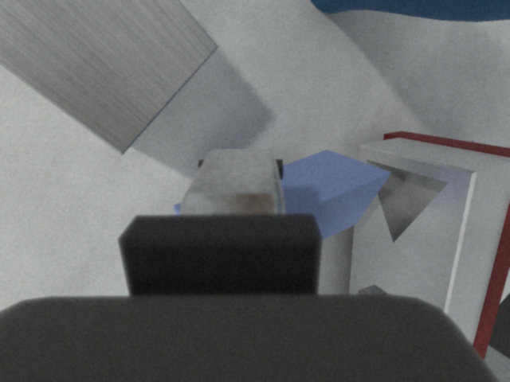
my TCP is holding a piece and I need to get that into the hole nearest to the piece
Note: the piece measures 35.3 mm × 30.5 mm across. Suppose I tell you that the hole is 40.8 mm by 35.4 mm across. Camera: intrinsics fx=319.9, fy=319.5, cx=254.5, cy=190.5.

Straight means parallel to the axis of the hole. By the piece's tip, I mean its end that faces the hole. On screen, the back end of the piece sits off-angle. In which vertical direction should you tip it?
Up
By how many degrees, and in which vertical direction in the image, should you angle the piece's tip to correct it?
8° down
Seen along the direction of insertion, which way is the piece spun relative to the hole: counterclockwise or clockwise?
It's spun clockwise.
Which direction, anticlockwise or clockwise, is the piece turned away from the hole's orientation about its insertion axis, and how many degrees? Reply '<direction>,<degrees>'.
clockwise,3
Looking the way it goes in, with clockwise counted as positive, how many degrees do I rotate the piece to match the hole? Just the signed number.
-3
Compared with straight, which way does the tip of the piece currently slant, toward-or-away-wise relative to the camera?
Toward the camera
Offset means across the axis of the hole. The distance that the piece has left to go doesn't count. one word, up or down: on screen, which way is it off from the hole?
up
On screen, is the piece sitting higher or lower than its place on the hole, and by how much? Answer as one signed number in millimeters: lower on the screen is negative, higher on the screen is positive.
+10.0 mm
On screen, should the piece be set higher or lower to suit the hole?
lower
